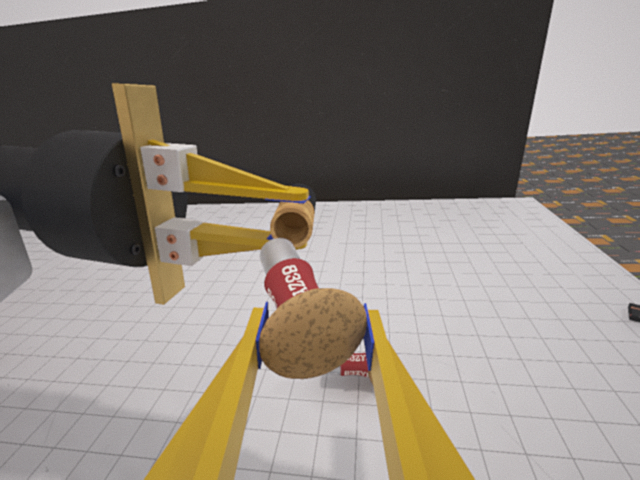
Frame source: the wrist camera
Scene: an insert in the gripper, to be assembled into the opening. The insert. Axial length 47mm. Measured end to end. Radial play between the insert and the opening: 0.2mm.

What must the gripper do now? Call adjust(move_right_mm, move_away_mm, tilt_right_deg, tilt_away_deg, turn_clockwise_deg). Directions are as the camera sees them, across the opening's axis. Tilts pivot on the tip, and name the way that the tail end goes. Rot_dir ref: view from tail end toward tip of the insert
adjust(2.3, -6.6, -23, -1, 0)
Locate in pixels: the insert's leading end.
(277, 253)
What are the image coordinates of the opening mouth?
(291, 228)
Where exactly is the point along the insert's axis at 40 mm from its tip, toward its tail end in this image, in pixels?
(314, 333)
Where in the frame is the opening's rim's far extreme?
(286, 243)
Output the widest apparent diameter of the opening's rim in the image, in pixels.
35 px
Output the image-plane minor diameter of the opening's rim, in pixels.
32 px
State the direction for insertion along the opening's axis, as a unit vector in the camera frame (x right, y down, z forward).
[0.02, -0.39, 0.92]
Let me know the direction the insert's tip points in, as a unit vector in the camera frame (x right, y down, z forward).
[-0.35, -0.50, 0.80]
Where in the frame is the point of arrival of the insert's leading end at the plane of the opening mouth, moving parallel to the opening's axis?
(280, 241)
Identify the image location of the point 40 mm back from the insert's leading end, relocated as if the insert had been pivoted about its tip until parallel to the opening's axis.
(253, 322)
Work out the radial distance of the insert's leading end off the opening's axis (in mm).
7.0 mm
